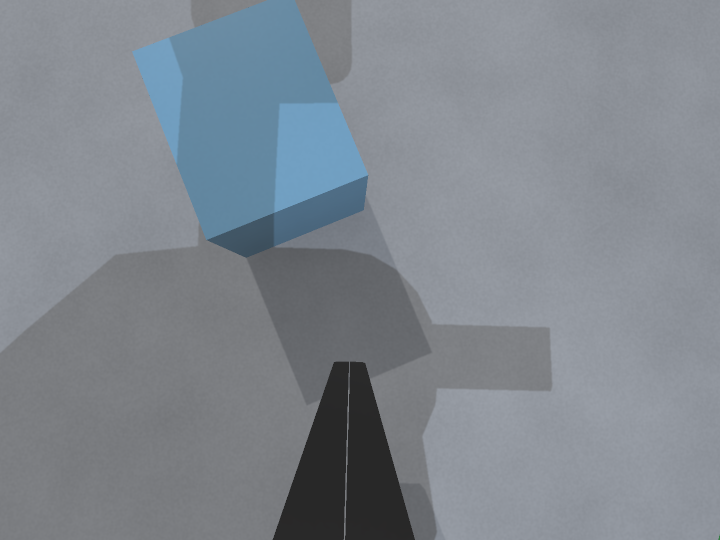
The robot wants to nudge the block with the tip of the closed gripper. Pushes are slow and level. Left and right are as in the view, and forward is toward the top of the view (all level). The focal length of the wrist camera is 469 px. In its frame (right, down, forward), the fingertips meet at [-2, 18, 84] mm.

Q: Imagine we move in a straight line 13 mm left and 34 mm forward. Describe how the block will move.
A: It slides along with almost no turn.

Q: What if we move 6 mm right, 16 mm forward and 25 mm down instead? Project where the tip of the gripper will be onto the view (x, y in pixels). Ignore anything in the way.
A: [374, 286]
